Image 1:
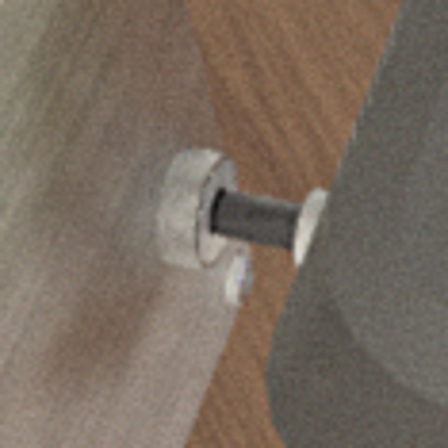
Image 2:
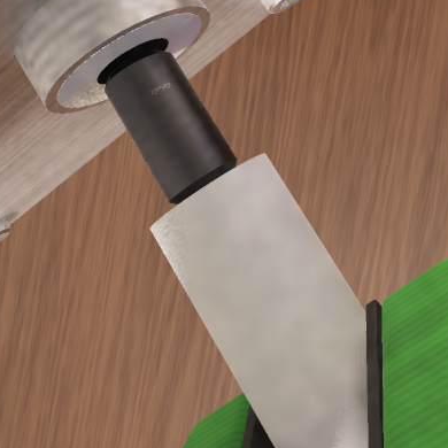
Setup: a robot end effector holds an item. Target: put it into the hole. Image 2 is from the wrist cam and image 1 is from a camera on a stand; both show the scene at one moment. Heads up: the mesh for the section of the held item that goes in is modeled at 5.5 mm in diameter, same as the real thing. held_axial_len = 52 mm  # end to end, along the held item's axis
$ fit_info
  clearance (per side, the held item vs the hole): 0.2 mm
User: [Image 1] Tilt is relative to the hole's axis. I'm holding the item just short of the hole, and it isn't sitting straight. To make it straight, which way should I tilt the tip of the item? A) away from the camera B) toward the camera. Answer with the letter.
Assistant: B
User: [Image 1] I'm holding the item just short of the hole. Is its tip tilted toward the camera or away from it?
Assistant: Away from the camera.
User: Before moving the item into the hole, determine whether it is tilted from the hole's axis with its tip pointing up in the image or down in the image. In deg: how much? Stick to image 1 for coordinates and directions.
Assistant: 0 deg
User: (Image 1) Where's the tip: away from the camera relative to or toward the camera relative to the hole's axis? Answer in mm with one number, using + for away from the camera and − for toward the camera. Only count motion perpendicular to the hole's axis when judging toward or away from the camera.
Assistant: -0.1
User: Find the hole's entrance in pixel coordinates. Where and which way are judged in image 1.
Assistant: [217, 211]
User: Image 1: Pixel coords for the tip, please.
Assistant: [218, 212]
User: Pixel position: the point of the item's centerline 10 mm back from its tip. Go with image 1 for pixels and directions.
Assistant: [302, 228]
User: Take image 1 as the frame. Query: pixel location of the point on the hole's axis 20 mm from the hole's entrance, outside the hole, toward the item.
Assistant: [386, 243]
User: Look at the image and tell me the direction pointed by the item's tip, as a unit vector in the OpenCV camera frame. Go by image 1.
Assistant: [-0.97, -0.18, 0.16]
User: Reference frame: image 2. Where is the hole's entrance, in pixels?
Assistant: [133, 61]
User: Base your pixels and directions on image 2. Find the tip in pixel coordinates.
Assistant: [134, 64]
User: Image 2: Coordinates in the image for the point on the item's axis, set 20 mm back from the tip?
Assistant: [278, 303]
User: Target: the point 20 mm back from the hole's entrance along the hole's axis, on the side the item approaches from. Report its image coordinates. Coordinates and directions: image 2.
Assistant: [285, 293]
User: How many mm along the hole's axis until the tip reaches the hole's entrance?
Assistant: 0.2 mm
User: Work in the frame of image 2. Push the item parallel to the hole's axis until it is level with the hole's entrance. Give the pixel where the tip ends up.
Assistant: [132, 61]
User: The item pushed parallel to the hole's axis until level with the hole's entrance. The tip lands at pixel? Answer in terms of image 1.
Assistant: [216, 212]
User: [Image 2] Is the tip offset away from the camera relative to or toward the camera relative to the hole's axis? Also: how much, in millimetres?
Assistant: 0.1 mm away
